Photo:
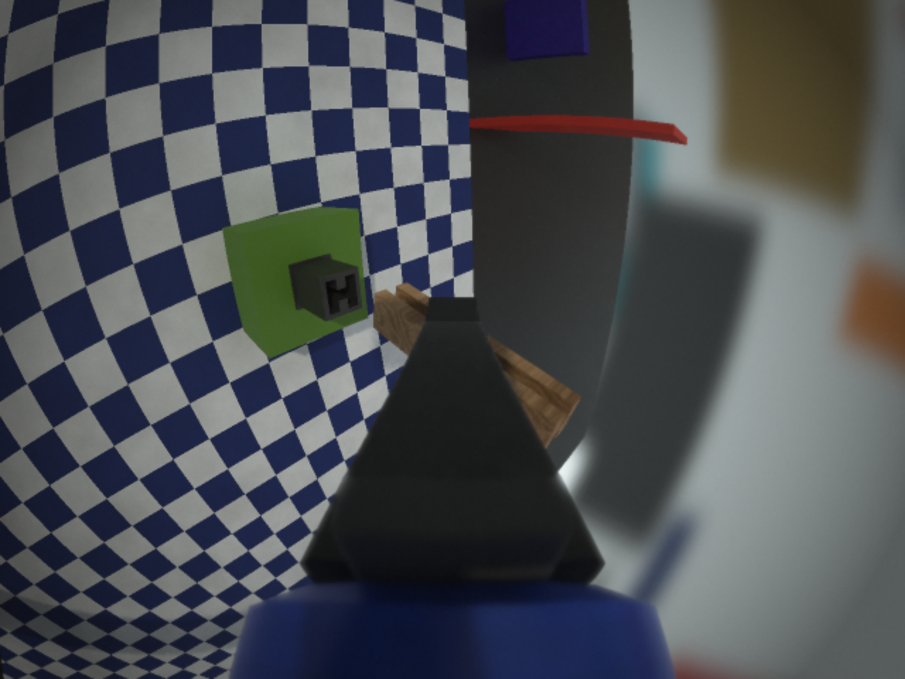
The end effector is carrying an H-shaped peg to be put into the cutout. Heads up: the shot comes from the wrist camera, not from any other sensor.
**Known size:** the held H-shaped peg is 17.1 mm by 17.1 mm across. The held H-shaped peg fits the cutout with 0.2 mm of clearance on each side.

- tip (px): (389, 304)
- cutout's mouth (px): (342, 294)
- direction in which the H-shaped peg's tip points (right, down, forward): [-0.72, -0.50, 0.48]
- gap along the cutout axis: 35.7 mm
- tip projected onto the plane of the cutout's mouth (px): (346, 287)
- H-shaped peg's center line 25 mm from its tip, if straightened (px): (430, 321)
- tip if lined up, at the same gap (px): (385, 312)
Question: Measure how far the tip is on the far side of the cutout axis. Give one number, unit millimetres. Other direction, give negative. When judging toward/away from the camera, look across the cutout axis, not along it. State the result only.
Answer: 0.4
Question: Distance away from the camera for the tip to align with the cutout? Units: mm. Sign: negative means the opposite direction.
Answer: -0.4
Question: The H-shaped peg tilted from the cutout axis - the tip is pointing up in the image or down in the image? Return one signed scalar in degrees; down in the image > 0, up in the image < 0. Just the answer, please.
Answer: -10.6
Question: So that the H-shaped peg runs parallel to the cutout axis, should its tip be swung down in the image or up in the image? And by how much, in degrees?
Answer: 10.6° down
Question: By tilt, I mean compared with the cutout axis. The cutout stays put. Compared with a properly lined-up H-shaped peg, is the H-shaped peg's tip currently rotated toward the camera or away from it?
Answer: The tip is rotated 7.1° toward the camera.
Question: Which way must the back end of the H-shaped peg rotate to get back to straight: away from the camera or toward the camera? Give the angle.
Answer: Toward the camera, 7.1°
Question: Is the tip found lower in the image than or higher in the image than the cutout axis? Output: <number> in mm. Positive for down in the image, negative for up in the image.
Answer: -3.8
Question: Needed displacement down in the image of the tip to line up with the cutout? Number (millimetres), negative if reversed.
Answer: 3.8
